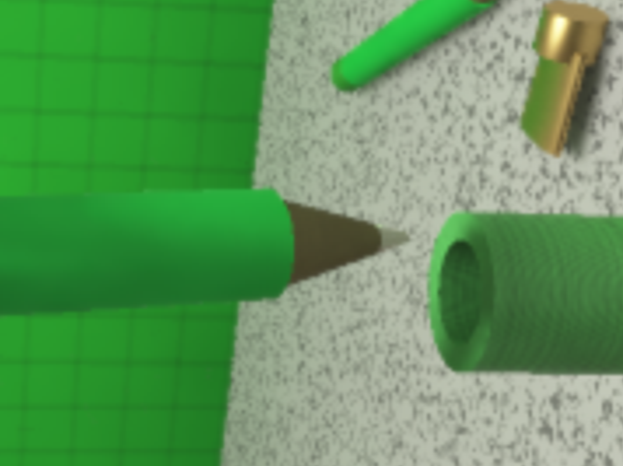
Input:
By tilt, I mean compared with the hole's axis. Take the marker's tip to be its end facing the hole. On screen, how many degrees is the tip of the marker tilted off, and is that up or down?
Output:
3.7°, up
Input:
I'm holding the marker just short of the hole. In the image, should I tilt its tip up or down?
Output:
Down
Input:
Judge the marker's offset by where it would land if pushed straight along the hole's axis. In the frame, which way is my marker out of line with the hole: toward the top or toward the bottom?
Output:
top
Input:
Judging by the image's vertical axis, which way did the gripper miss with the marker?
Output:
Up
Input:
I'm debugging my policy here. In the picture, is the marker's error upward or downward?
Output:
Upward
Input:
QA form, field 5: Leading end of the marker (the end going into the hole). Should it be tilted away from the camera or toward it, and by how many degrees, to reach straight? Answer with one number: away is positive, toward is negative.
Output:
-10.0°
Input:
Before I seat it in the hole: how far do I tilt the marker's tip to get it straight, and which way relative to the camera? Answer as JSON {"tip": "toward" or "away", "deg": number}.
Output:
{"tip": "toward", "deg": 10.0}
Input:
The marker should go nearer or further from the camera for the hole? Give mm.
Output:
Further, 10 mm.
